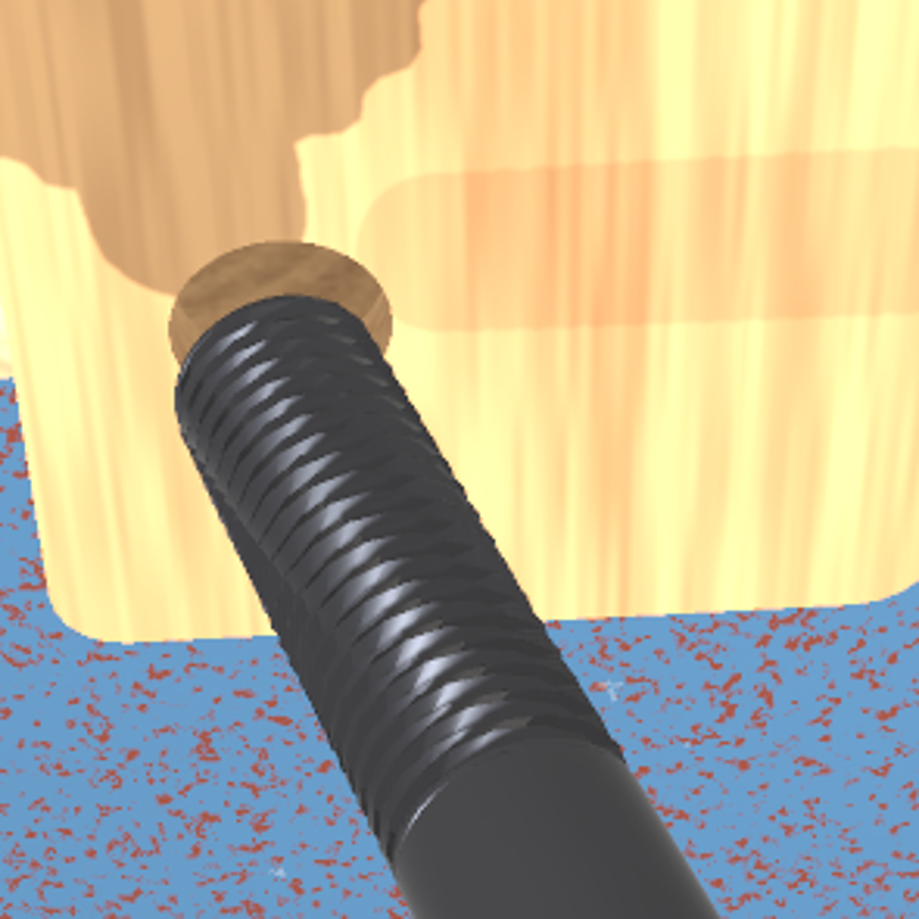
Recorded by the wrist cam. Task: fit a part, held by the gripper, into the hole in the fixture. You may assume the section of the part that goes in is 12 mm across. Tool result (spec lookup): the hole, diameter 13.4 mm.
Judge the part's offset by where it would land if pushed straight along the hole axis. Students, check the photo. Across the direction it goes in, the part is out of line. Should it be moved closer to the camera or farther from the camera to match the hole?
Farther
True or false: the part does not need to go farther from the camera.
False
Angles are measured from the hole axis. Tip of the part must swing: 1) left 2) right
2
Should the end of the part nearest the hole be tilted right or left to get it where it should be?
right
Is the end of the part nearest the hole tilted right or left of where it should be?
left
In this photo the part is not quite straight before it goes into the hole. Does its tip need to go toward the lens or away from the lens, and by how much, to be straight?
Toward the lens, 6.0°
